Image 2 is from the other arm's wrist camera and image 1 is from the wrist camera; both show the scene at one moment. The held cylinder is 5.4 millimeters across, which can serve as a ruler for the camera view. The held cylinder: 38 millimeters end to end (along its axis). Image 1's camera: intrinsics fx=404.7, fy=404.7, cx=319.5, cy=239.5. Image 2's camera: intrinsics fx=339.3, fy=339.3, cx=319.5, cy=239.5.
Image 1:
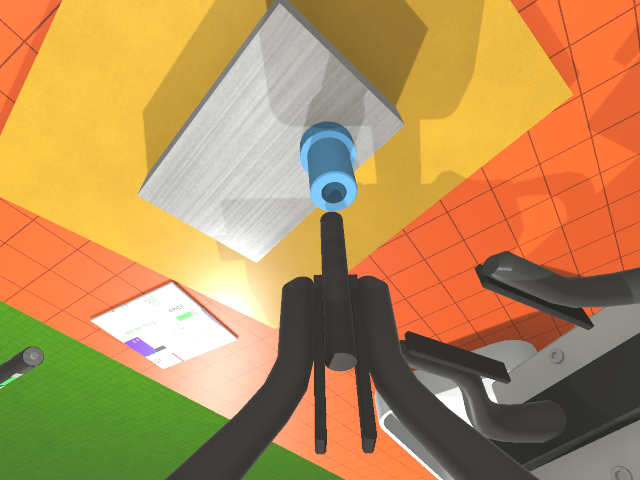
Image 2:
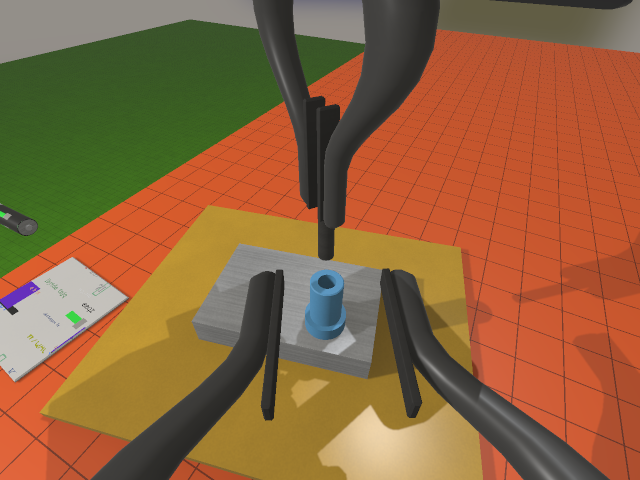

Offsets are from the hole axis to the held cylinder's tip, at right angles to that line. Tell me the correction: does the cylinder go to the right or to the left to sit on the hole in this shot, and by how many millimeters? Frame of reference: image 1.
To the right, 1.7 millimeters

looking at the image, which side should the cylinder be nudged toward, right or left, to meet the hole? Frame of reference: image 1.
right

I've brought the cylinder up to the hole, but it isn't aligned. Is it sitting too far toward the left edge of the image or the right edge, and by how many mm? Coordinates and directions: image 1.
The left edge, 1.7 mm

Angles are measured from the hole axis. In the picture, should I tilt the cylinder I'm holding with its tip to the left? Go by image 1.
Yes
